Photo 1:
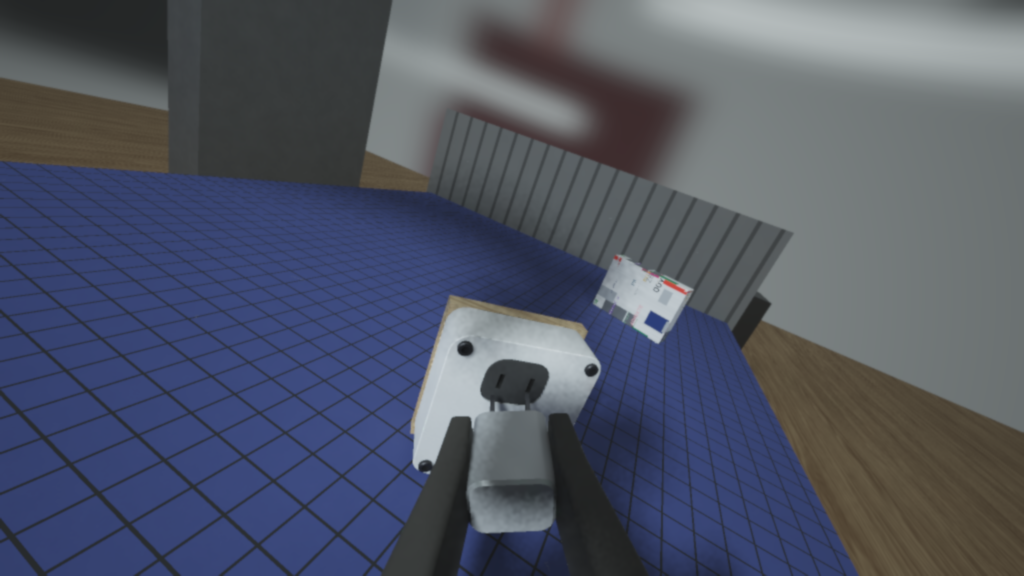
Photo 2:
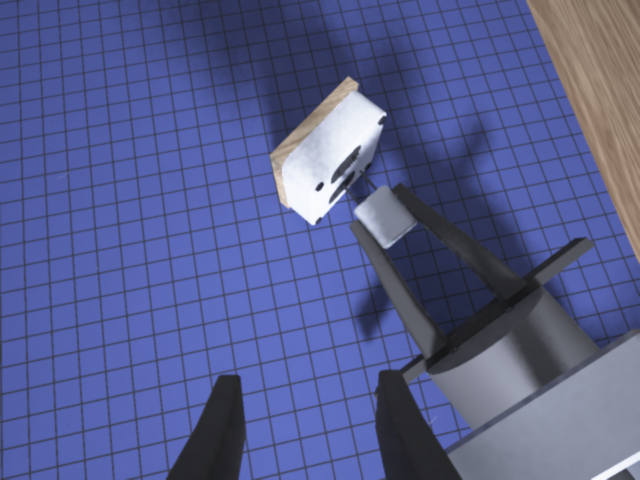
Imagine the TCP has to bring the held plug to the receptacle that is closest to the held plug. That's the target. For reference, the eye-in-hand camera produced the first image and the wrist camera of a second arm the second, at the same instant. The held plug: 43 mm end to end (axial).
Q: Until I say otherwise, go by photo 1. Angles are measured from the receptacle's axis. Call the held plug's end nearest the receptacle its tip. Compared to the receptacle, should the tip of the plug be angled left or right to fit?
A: Left.

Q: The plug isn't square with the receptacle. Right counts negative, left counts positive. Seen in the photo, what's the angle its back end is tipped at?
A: 9°

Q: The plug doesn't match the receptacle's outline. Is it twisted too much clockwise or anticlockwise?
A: anticlockwise

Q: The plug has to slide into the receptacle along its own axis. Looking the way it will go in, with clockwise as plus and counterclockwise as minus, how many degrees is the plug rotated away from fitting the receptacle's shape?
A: -20°

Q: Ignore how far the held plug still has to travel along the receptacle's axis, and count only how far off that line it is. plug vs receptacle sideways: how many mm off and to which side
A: 4 mm, left

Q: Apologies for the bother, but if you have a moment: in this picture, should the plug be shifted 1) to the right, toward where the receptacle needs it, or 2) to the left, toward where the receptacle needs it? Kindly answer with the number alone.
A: 1

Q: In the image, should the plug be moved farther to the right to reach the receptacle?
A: Yes

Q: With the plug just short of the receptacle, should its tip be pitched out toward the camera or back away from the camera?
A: Out toward the camera

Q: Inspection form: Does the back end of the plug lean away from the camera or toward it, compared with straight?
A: The back end leans 5° toward the camera.
